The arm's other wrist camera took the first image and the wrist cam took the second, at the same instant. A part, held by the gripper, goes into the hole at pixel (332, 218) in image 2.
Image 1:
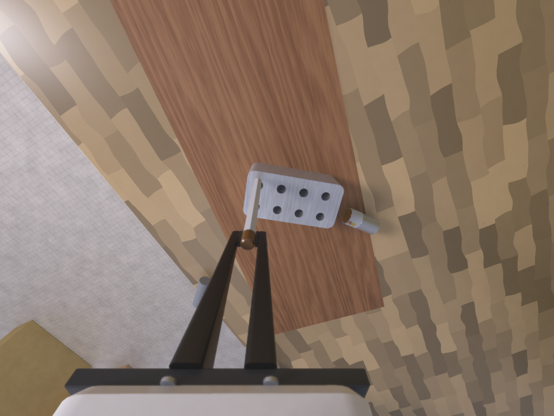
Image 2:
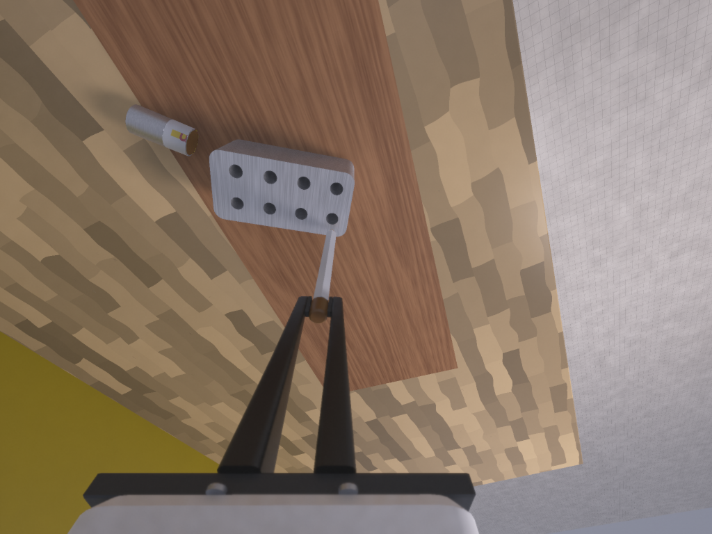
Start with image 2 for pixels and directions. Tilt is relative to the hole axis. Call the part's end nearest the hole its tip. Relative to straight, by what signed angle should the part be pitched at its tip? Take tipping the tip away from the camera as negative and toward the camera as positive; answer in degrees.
+5°
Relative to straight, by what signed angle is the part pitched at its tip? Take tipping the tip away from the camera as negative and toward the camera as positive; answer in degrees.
-5°
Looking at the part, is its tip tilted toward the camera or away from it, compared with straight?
away
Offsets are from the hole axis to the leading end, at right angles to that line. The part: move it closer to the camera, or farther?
Closer
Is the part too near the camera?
No
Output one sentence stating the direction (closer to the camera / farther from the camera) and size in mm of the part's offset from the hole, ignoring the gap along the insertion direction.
The part is 10 mm farther from the camera.
